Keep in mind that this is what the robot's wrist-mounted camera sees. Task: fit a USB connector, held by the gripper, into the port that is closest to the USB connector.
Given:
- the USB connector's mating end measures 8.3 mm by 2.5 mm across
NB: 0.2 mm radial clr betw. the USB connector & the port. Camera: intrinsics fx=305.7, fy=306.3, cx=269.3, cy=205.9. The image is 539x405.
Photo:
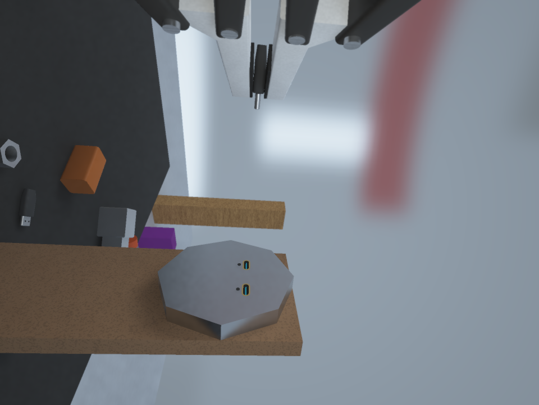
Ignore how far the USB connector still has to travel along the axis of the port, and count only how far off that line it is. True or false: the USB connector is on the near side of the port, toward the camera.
True
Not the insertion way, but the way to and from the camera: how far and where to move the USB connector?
4 mm farther from the camera
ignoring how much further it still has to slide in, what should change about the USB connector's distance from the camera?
make it farther
